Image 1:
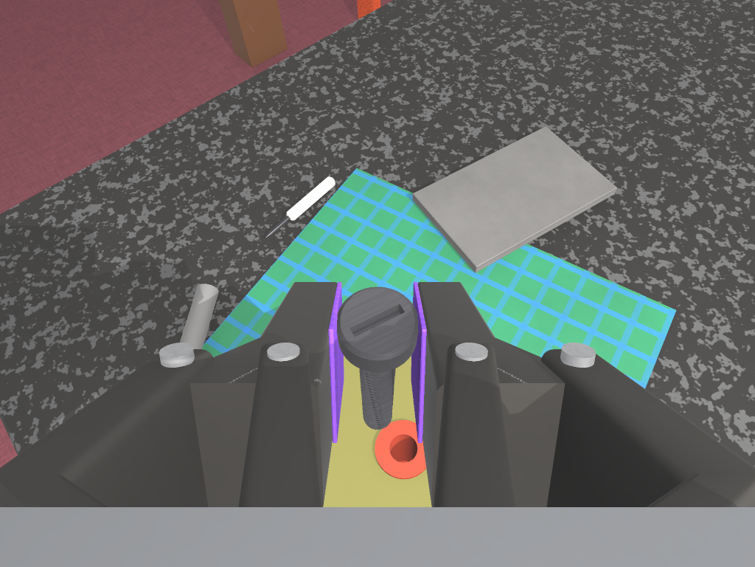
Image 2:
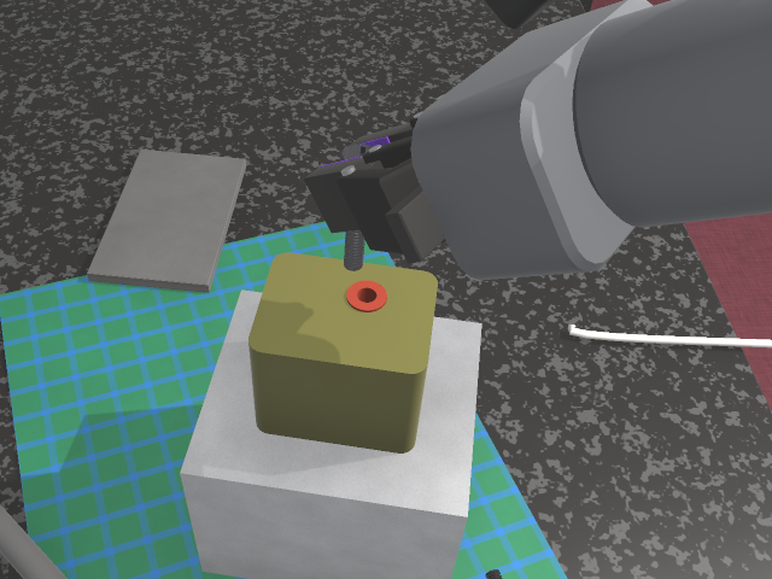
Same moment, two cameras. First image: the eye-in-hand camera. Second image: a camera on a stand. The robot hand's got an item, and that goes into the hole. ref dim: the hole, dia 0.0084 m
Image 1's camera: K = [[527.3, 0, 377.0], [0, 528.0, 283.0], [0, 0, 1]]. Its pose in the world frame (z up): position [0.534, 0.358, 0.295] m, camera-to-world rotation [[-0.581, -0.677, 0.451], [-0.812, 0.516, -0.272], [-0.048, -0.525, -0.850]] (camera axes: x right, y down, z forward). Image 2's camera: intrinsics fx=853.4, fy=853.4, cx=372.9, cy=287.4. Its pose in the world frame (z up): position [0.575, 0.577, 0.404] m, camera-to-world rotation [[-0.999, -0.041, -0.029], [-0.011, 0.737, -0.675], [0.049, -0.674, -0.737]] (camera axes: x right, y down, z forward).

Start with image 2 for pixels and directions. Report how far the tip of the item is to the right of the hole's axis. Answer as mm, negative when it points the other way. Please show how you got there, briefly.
Tip at (353, 265), hole at (366, 295)
Gap along the axis ≈ 22.0 mm
Pushed straight in, it lands at (351, 301)
Its miss has a component of 15.0 px to the left
Scale that way ≈ 2.36 px/mm
Offset = 15.0 / 2.36 = 6.4 mm
Answer: -6.4
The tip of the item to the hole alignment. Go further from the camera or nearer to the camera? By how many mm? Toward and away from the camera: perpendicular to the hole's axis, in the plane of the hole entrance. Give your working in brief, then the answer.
Image 2: tip at (353, 265), hole at (366, 295)
Image 1: tip at (377, 415), hole at (403, 448)
Let g be the gap along the axis, d the offset away from image 2's camera, and s the offset to the right in image 2
s ≈ -6.3 mm
In image 2 it looks 11.8 mm out along the axis: 0.67 g + 0.74 d + 0.01 s = 11.8
In image 1 it looks -6.8 mm across the axis (right is positive): 0.82 d + 0.57 s = -6.8
Solving: g = 22.0 mm, d = -3.9 mm
Answer: 3.9 mm further
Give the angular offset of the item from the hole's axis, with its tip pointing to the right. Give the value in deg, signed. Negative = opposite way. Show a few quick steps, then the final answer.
Tip at (353, 265)
50 mm back along its center line: (360, 165)
If it were straight, that would be at (357, 168)
The difference has a component of 3.0 px to the right
At about 2.77 px/mm, that's 3.0 / 2.77 = 1.1 mm
Its back end leans asin(1.1 / 50) = 1° that way, so its tip points to the left
Answer: -1
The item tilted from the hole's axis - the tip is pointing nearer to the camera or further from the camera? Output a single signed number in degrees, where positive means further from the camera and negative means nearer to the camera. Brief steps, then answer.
If it were straight, the item would be seen about 44° from end-on
It's seen about 46° from end-on
Its back end leans 46 - 44 = 2° further from the camera, so its tip points nearer to the camera
Answer: -2
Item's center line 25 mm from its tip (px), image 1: (377, 381)
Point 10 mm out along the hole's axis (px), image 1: (403, 439)
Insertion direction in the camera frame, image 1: [0.05, 0.52, 0.85]
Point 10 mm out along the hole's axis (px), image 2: (367, 279)
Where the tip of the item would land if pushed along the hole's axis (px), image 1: (380, 438)
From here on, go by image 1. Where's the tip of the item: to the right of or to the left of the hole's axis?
Left
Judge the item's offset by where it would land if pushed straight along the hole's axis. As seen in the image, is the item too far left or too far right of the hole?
Too far left
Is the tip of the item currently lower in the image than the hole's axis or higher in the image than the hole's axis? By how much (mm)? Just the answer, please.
3.0 mm higher
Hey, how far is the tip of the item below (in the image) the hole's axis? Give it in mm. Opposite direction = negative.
-3.0
